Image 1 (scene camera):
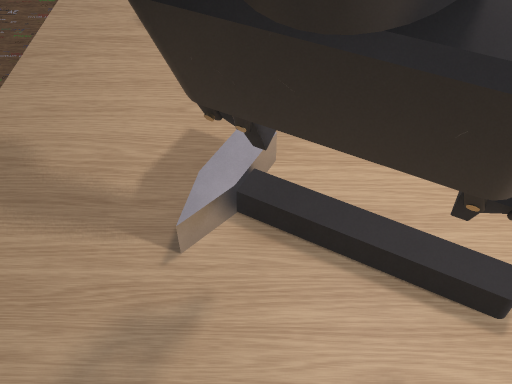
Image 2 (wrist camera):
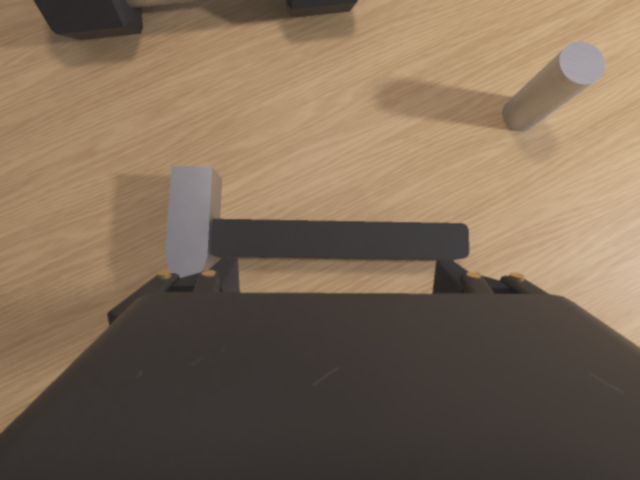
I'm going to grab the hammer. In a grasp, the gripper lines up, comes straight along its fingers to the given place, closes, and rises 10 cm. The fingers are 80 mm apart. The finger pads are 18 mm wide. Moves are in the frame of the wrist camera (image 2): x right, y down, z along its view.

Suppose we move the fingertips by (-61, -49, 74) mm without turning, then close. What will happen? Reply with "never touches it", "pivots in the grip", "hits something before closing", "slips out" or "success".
success

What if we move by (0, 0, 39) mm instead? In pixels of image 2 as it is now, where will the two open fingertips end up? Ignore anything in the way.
(256, 271) and (409, 272)

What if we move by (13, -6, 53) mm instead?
(284, 258) and (427, 260)
